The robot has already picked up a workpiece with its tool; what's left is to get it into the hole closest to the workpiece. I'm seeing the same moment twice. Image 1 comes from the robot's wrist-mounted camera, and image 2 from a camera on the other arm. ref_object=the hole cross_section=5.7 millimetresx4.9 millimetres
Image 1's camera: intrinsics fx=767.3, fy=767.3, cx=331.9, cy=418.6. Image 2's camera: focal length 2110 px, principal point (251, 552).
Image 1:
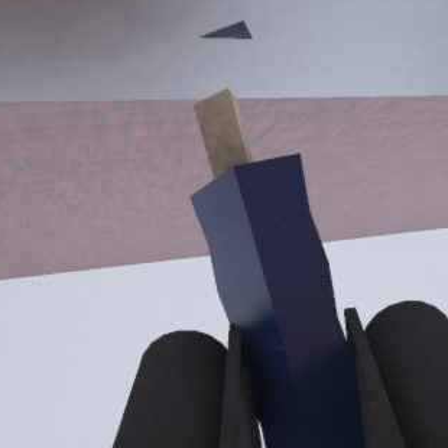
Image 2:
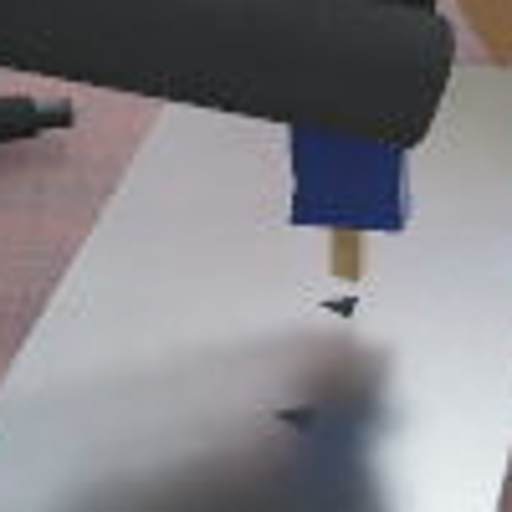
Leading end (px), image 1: (219, 96)
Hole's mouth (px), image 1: (231, 32)
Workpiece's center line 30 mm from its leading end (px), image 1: (302, 396)
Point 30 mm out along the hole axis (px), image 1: (275, 350)
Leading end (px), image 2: (350, 276)
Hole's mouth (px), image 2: (341, 306)
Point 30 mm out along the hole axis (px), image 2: (349, 80)
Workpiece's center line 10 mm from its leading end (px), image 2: (351, 197)
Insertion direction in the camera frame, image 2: [0.00, 0.78, 0.63]
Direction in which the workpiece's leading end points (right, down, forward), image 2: [0.02, 0.85, 0.52]
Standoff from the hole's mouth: 5.3 mm
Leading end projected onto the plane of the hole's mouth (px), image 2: (349, 314)
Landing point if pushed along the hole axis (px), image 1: (210, 36)

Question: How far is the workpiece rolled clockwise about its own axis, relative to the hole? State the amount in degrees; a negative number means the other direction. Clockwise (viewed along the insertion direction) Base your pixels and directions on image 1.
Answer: 0

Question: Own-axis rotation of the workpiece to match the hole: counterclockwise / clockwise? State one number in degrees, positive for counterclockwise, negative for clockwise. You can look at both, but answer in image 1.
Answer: 0

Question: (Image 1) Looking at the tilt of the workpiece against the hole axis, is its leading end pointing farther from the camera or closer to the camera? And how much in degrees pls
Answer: 0°

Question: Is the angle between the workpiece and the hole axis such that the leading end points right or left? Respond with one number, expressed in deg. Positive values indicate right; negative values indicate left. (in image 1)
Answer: -8

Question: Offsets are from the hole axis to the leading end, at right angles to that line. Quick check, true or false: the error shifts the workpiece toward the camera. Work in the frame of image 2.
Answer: True

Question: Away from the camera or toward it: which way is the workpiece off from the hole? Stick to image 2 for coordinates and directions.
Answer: toward
